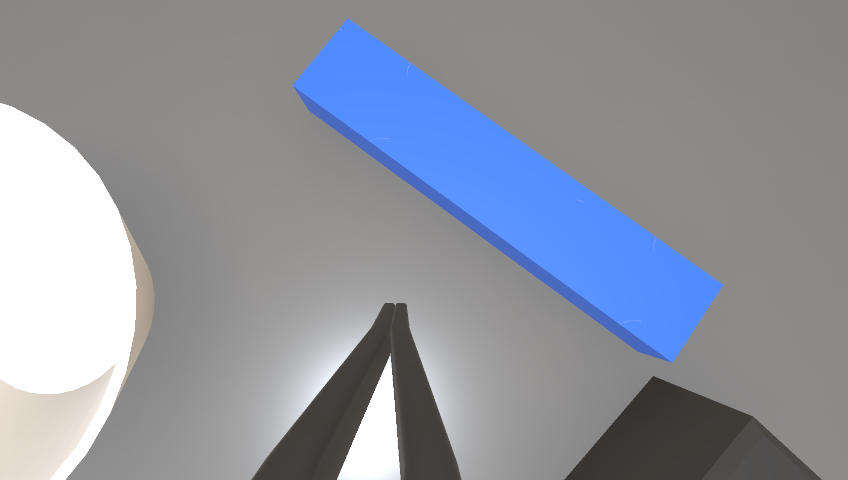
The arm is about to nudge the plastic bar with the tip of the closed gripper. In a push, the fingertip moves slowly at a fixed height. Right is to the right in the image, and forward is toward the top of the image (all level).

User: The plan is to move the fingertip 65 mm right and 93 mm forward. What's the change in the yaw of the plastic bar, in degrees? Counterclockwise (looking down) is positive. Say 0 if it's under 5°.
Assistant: -36

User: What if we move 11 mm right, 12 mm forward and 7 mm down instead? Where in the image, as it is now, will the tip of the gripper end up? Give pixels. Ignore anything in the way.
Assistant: (423, 286)

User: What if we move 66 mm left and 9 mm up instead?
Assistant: (214, 319)

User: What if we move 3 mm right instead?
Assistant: (403, 317)

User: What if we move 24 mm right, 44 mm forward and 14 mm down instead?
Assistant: (452, 214)

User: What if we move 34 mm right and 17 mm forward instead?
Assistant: (480, 273)
